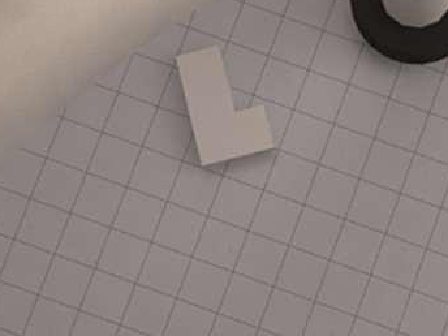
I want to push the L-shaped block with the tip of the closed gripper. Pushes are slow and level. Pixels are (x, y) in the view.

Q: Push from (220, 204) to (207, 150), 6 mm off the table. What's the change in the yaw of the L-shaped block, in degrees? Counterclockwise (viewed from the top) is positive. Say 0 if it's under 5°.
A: -13
